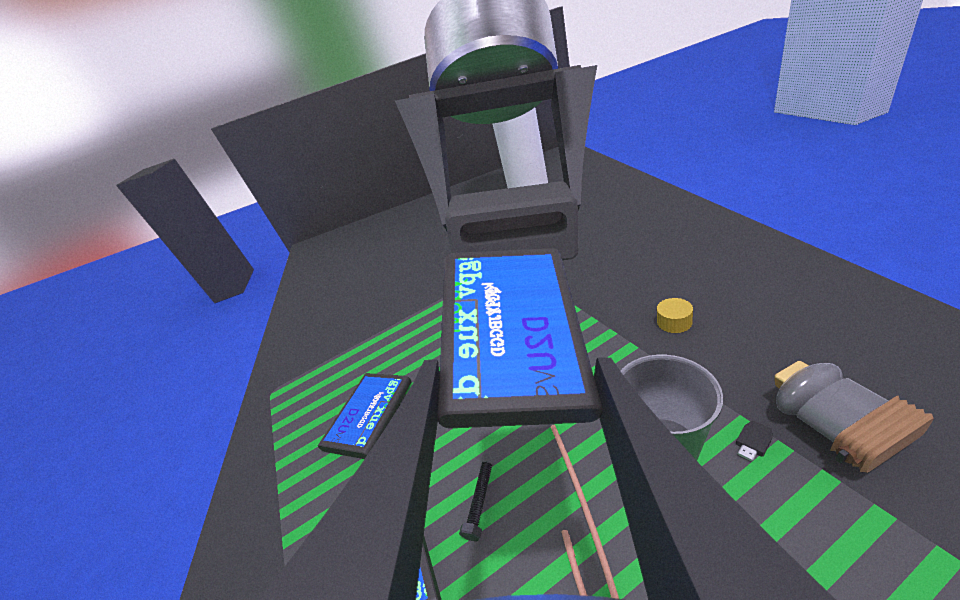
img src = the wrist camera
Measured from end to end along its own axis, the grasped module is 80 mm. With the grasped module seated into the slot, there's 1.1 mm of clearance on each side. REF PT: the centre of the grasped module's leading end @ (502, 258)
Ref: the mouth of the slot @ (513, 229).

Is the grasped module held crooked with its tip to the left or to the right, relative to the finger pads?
left

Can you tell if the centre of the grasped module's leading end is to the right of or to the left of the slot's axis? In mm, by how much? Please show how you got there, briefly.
Tip at (502, 258), slot at (513, 229)
Gap along the axis ≈ 27.2 mm
Pushed straight in, it lands at (500, 236)
Its miss has a component of 12.9 px to the left
Scale that way ≈ 1.96 px/mm
Offset = 12.9 / 1.96 = 6.6 mm
=> left, 6.6 mm

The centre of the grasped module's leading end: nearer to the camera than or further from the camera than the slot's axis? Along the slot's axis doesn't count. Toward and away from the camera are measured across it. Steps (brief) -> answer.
Tip at (502, 258), slot at (513, 229)
Gap along the axis ≈ 27.2 mm
Pushed straight in, it lands at (500, 236)
Its miss has a component of 5.6 px further from the camera
Scale that way ≈ 1.84 px/mm
Offset = 5.6 / 1.84 = 3.0 mm
=> further

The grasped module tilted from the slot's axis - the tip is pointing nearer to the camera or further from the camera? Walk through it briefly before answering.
Tip at (502, 258)
50 mm back along its center line: (511, 345)
If it were straight, that would be at (506, 319)
The difference has a component of 28.5 px further from the camera
At about 2.26 px/mm, that's 28.5 / 2.26 = 12.6 mm
Its rear end leans asin(12.6 / 50) = 15° that way, so its tip points nearer to the camera
=> nearer

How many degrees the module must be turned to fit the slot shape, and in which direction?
6° counterclockwise

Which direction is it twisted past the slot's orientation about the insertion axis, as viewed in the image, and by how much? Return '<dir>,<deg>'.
clockwise,6

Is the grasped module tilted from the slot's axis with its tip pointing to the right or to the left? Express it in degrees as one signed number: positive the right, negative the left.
-1
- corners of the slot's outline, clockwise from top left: (458, 224), (566, 210), (567, 234), (462, 247)
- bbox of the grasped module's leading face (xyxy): [446, 248, 557, 268]
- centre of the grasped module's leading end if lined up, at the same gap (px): (516, 251)
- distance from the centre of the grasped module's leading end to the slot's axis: 7.2 mm
